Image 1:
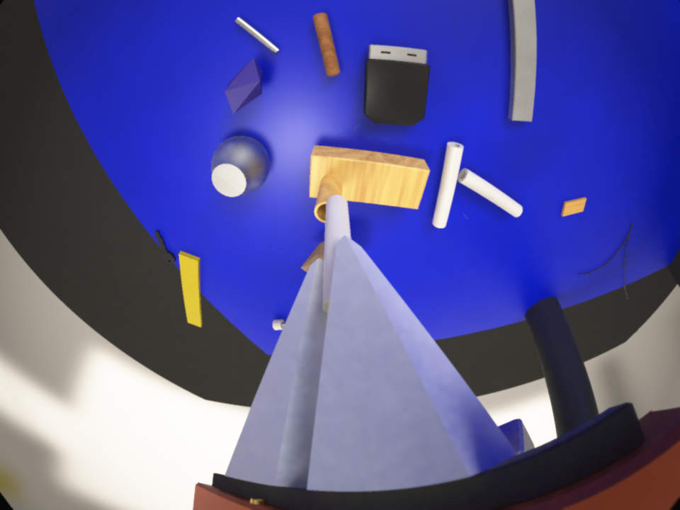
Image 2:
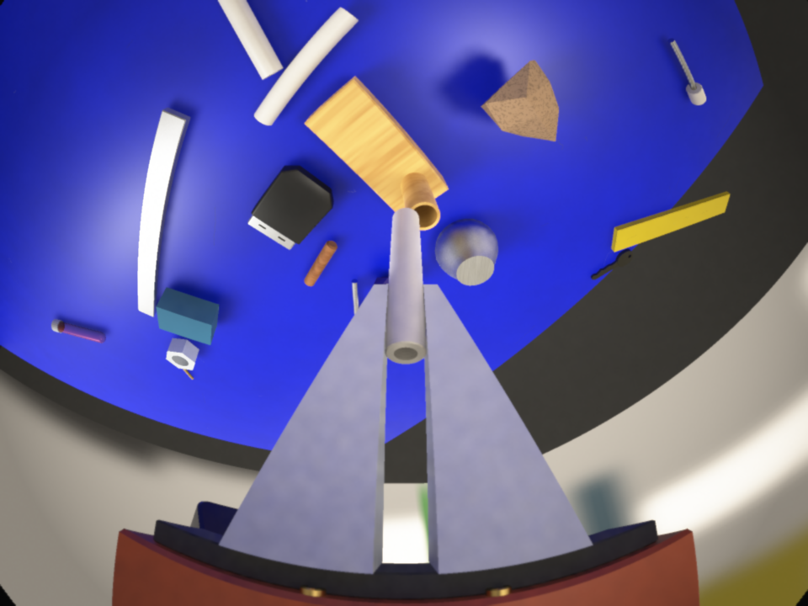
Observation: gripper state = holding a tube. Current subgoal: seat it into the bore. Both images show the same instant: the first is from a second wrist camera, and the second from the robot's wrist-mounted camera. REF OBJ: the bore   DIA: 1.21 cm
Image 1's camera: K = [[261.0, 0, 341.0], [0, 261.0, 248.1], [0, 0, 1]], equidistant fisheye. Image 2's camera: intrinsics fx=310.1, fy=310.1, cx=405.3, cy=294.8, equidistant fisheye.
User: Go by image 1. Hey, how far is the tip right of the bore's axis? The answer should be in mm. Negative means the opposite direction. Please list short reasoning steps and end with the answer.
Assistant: Tip at (336, 204), bore at (327, 212)
Gap along the axis ≈ 0.8 mm
Pushed straight in, it lands at (336, 203)
Its miss has a component of 8.4 px right
Scale that way ≈ 1.82 px/mm
Offset = 8.4 / 1.82 = 4.6 mm
=> 4.6

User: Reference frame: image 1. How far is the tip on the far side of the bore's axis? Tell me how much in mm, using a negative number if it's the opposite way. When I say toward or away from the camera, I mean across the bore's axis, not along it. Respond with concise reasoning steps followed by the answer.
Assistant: Image 1: tip at (336, 204), bore at (327, 212)
Image 2: tip at (405, 219), bore at (423, 216)
Let g be the gap along the axis, d the offset away from image 1's camera, and s the offset to the right in image 1
s ≈ 4.6 mm
In image 1 it looks -5.1 mm out along the axis: 0.59 g + 0.81 d - 0.02 s = -5.1
In image 2 it looks -1.2 mm out along the axis: 0.54 g - 0.3 d - 0.79 s = -1.2
Solving: g = 0.8 mm, d = -6.7 mm
=> -6.7

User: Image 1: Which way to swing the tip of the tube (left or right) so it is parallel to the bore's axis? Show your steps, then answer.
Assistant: Tip at (336, 204)
30 mm back along its center line: (337, 237)
If it were straight, that would be at (333, 241)
The difference has a component of 3.8 px right
At about 2.23 px/mm, that's 3.8 / 2.23 = 1.7 mm
Its tail end leans asin(1.7 / 30) = 3° that way, so its tip points left
=> Right

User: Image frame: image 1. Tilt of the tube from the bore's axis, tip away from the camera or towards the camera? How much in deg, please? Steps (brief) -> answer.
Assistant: If it were straight, the tube would be seen about 34° from end-on
It's seen about 29° from end-on
Its tail end leans 34 - 29 = 5° towards the camera, so its tip points away from the camera
=> 5° away
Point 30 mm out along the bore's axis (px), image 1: (322, 250)
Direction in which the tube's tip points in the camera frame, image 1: [-0.03, -0.63, 0.78]
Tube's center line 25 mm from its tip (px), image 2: (405, 254)
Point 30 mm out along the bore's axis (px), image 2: (436, 258)
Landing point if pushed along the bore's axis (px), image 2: (405, 218)
